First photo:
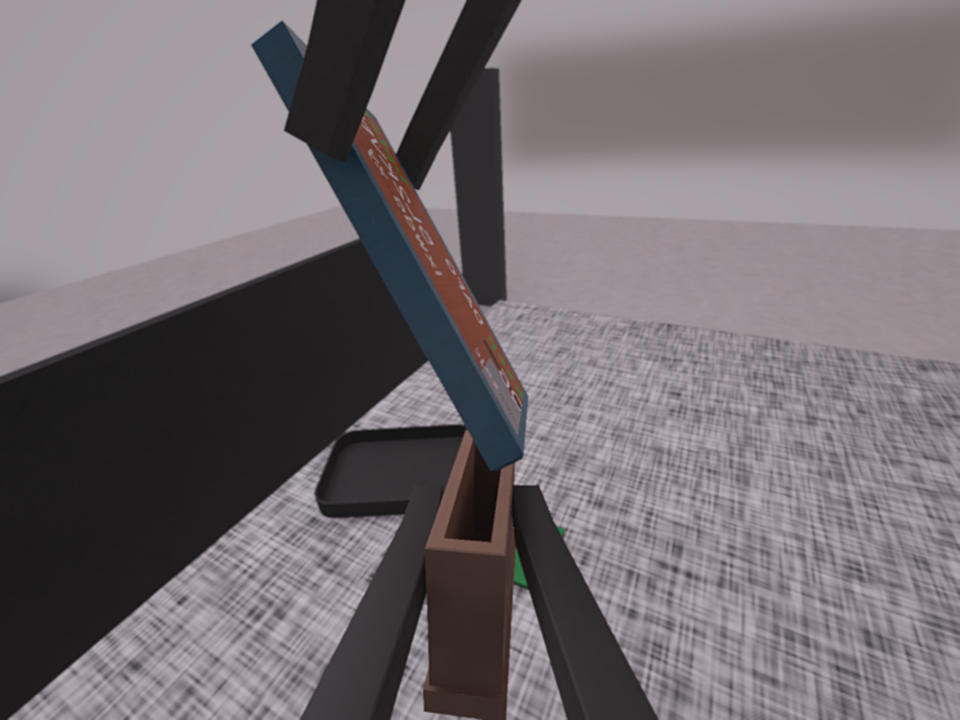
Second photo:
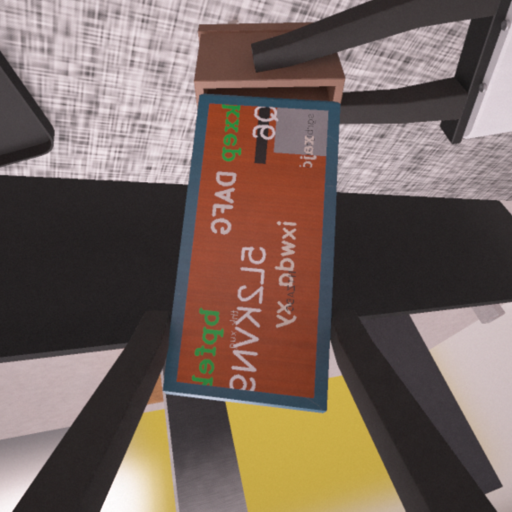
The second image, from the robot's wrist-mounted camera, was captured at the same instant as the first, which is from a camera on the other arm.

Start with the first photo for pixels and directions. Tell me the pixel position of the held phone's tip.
[515, 429]
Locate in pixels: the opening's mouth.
[481, 477]
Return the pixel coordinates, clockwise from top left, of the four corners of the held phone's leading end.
[510, 409], [527, 401], [521, 459], [497, 471]
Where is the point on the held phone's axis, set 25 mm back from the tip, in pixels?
[478, 362]
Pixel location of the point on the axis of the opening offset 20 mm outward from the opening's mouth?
[481, 422]
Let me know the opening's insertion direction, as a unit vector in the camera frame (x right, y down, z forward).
[-0.01, 0.96, 0.27]
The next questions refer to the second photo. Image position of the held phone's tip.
[268, 101]
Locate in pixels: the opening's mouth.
[268, 98]
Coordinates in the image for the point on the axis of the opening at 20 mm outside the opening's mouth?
[270, 123]
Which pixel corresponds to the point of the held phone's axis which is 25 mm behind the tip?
[264, 154]
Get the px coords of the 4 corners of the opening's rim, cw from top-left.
[203, 88], [335, 86], [331, 107], [205, 110]
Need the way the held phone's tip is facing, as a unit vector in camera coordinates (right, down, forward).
[0.09, -0.97, 0.21]
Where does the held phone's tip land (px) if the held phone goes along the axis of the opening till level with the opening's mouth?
[267, 79]
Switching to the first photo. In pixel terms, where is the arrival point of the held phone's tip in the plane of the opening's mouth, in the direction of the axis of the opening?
[513, 477]
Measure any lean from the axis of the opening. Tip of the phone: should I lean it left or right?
Left.
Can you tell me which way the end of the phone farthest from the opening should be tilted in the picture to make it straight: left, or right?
Right
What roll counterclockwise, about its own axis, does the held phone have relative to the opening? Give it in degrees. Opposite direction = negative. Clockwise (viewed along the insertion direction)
1
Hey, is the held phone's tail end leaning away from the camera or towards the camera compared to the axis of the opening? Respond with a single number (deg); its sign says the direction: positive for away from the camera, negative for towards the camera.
9
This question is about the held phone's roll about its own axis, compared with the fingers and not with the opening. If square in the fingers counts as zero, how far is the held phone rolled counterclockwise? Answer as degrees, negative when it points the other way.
3
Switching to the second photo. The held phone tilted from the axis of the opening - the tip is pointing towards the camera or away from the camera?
Towards
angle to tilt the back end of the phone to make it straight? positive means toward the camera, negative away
+30°
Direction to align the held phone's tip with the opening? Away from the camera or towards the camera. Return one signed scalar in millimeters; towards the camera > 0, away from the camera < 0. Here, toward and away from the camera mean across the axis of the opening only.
-11.1
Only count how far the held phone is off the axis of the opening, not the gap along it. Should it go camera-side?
No.
